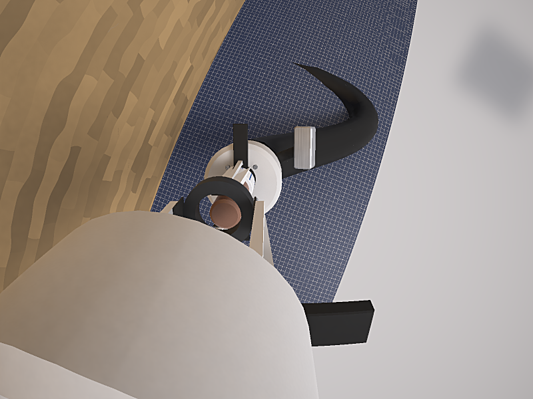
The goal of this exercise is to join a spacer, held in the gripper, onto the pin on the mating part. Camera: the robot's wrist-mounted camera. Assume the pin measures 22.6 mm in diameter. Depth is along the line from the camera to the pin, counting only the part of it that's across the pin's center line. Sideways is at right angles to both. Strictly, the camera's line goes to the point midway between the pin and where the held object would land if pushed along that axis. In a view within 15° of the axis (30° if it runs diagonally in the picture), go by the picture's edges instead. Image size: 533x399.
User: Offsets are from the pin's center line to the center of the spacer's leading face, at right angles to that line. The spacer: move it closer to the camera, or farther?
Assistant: Farther
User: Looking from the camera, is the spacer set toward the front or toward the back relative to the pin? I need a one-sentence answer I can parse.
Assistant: It is set toward the front.
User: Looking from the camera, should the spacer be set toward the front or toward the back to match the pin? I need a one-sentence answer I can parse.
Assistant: It should be set toward the back.
